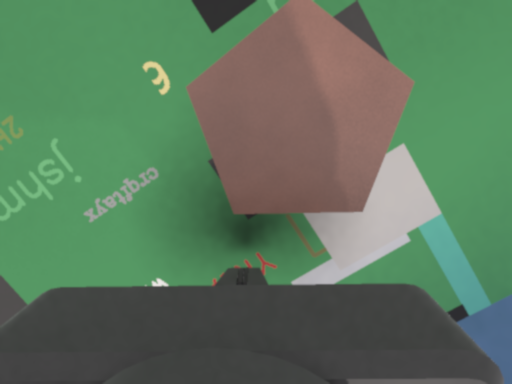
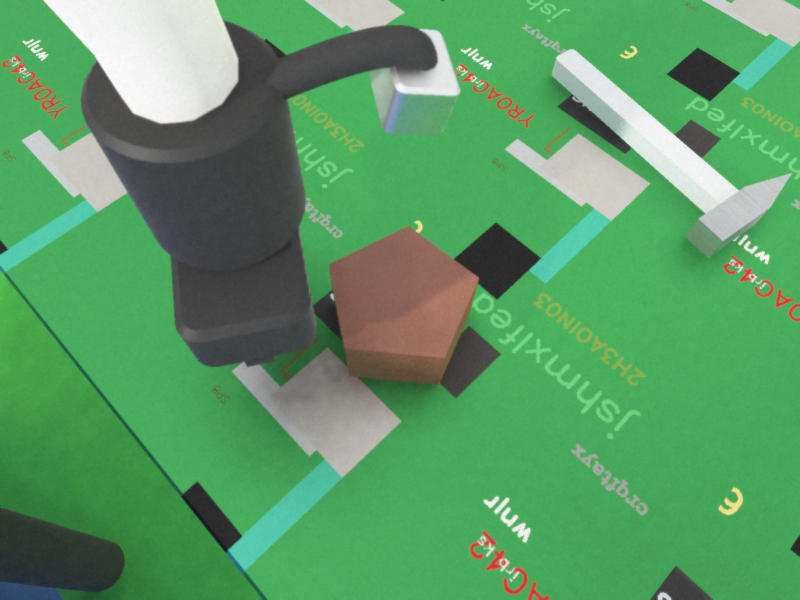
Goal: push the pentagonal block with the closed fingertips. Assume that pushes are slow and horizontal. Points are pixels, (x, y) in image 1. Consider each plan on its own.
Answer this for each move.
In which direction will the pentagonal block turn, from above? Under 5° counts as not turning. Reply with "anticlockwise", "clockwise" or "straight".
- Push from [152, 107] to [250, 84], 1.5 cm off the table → clockwise
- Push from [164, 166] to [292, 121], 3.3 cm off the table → straight
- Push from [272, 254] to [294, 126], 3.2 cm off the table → straight
